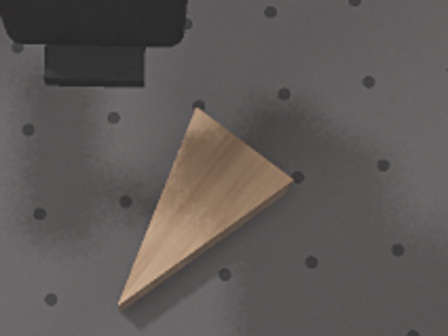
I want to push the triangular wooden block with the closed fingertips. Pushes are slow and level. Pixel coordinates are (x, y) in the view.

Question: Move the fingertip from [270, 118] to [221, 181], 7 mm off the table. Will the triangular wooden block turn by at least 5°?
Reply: No
